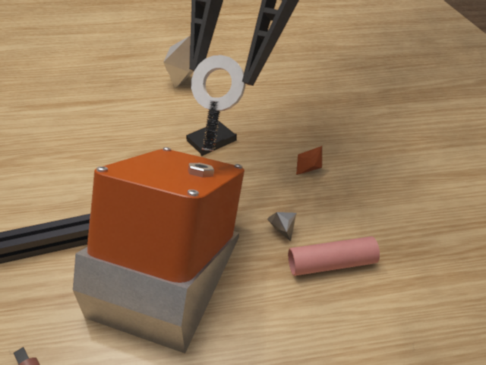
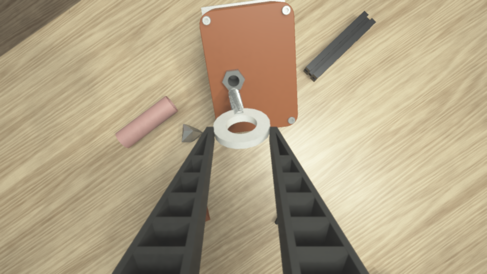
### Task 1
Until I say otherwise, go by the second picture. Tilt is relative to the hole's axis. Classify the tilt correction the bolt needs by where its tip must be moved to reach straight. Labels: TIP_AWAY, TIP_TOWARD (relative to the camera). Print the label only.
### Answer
TIP_AWAY
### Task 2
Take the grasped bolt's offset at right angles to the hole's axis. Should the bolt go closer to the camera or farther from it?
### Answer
Closer
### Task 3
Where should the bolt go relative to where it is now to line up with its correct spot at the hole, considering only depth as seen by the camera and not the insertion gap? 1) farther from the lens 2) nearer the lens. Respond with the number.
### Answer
2
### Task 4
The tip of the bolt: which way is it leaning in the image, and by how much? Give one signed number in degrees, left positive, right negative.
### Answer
6.1°
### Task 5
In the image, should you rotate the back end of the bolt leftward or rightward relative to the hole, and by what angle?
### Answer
Leftward, 6.1°
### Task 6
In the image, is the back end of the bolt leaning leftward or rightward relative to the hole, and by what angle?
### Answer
Rightward, 6.1°
